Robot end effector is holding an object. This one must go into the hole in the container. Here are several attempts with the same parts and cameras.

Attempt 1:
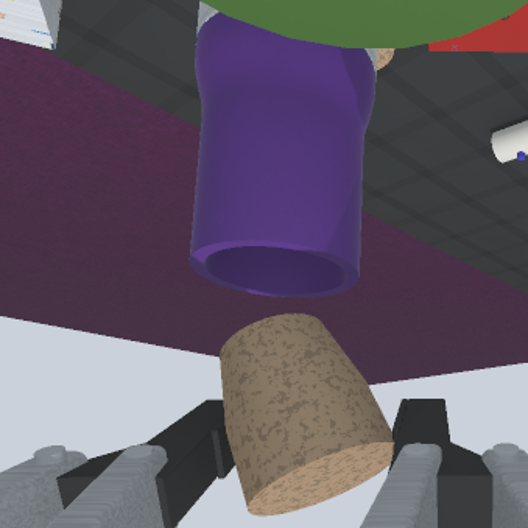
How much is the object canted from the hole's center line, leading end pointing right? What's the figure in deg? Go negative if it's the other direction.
-21
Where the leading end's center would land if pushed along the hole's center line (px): (277, 272)

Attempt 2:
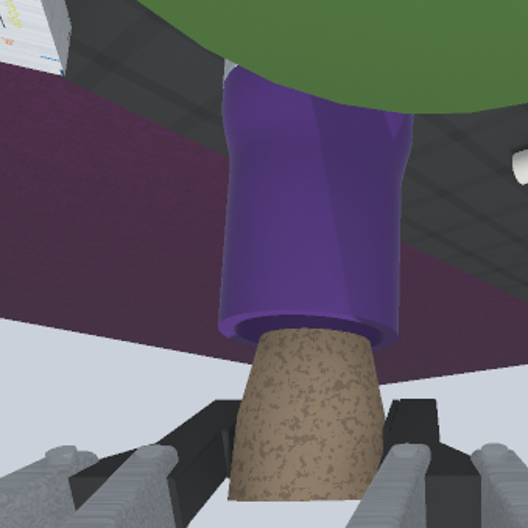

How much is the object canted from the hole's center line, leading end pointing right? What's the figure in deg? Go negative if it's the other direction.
0
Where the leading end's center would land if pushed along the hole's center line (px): (316, 339)

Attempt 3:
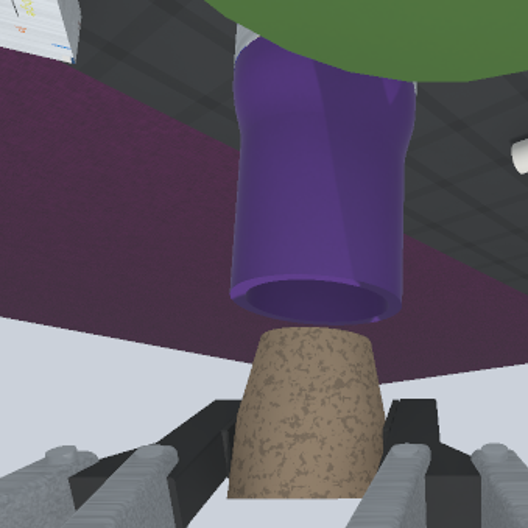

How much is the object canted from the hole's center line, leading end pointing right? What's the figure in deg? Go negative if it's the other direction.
0
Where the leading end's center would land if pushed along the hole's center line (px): (318, 303)

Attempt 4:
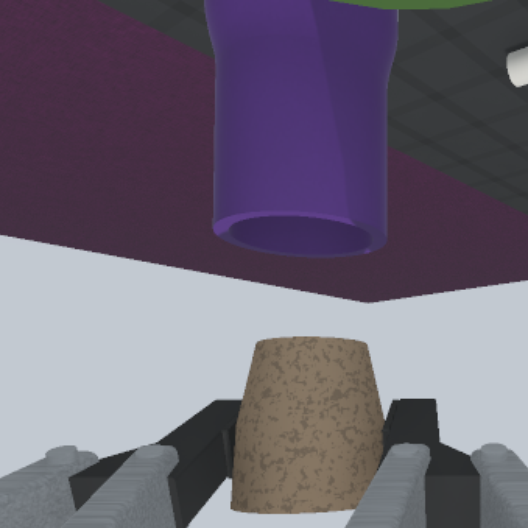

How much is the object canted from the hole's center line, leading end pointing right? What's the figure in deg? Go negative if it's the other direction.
0
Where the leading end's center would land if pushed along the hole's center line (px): (313, 235)

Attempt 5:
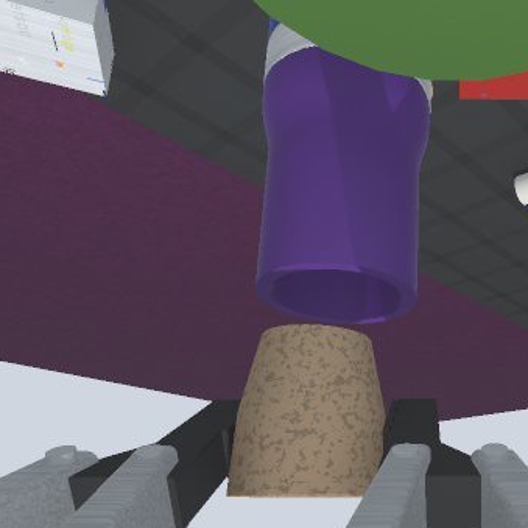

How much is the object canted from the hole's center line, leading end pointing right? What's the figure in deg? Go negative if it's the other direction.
-1
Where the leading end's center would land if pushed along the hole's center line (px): (321, 287)

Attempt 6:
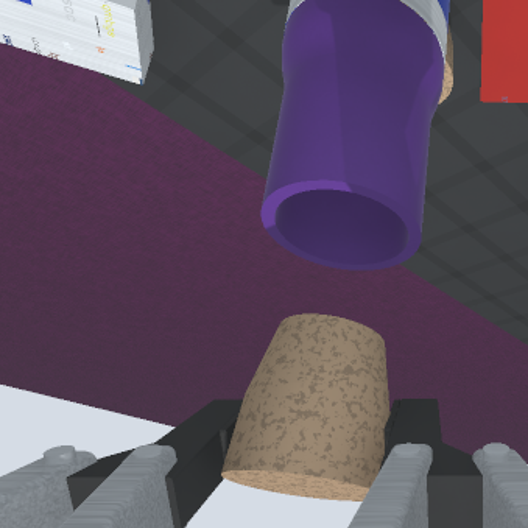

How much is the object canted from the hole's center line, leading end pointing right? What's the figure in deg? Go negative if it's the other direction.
3
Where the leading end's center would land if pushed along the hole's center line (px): (346, 237)
